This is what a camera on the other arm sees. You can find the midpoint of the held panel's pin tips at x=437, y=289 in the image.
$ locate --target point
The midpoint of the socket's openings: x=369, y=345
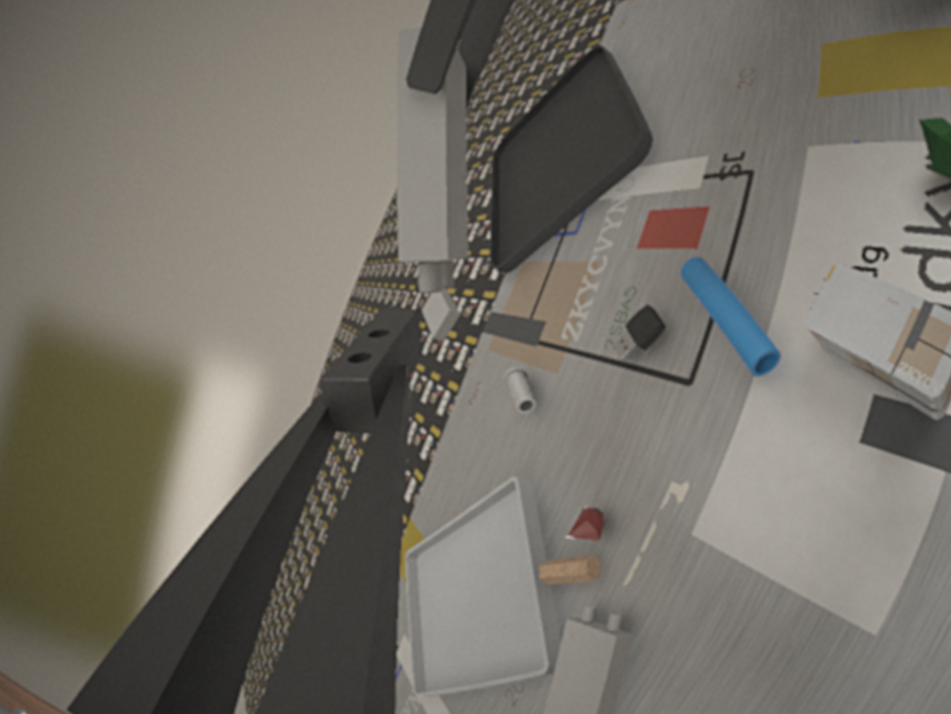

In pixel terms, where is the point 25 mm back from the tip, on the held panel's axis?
x=436, y=199

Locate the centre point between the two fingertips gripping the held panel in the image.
x=437, y=104

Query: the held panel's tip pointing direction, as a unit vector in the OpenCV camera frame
[0.01, 0.96, 0.27]

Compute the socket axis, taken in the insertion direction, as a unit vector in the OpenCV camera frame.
[0.05, 0.88, 0.47]

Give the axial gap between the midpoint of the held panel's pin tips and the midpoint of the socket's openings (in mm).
13.0

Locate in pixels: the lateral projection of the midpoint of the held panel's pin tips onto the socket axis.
x=362, y=301

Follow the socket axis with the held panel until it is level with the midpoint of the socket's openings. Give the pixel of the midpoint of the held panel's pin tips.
x=441, y=332

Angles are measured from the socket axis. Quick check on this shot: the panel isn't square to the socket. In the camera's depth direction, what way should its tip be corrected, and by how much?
Away from the camera, 11.8°

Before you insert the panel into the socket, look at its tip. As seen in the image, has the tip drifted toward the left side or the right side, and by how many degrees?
The left side, 4.6 degrees

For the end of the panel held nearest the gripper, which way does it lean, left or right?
right

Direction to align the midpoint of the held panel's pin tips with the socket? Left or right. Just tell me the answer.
Left

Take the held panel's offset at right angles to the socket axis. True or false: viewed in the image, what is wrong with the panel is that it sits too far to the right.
True

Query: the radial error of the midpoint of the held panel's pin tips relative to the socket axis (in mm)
21.0
